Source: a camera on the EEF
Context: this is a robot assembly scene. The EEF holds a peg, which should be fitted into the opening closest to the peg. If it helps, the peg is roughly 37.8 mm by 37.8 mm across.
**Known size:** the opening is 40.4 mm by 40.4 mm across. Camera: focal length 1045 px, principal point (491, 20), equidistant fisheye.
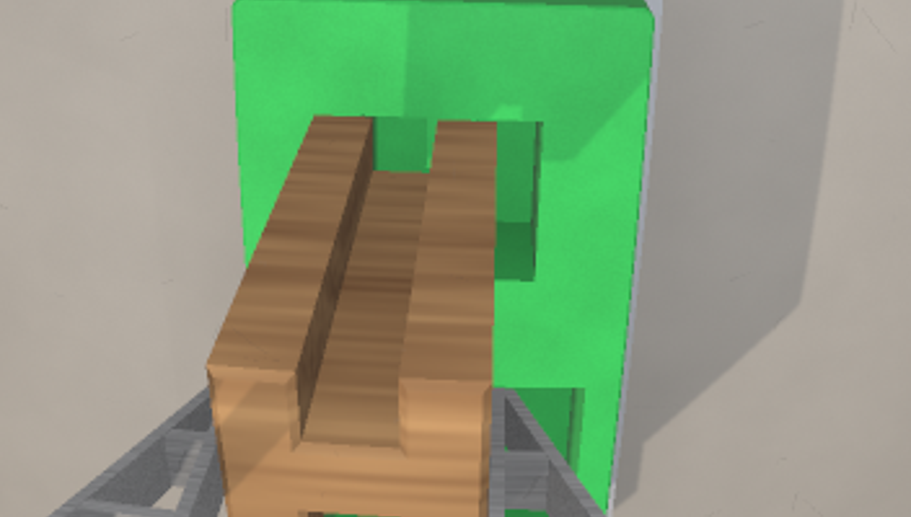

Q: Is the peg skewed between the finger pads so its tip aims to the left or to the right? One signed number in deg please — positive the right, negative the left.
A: 0
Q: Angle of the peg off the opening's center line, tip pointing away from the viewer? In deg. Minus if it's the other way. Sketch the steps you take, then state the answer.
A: Tip at (405, 197)
50 mm back along its center line: (380, 328)
If it were straight, that would be at (381, 319)
The difference has a component of 9.0 px away from the viewer
At about 4.91 px/mm, that's 9.0 / 4.91 = 1.8 mm
Its rear end leans asin(1.8 / 50) = 2° that way, so its tip points toward the viewer
Answer: -2
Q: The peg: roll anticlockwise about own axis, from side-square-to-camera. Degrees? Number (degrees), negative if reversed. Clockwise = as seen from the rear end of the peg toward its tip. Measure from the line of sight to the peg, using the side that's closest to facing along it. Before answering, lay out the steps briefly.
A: Across its tip, its midline runs from (323, 194) to (488, 200)
Square to the camera, that would run from (324, 181) to (486, 213)
So it's rolled about 10° anticlockwise
Answer: 10
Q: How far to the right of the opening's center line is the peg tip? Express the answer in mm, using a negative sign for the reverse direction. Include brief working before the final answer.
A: Tip at (405, 197), opening at (450, 201)
Gap along the axis ≈ 13.5 mm
Pushed straight in, it lands at (410, 172)
Its miss has a component of 43.4 px to the left
Scale that way ≈ 4.43 px/mm
Offset = 43.4 / 4.43 = 9.8 mm
Answer: -9.8
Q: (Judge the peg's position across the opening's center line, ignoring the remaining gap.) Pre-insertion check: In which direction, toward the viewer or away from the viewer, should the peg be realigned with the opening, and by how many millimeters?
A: Away from the viewer, 5.6 mm
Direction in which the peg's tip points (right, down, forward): [0.01, -0.29, 0.96]
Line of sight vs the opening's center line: 25°
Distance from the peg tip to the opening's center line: 11.3 mm
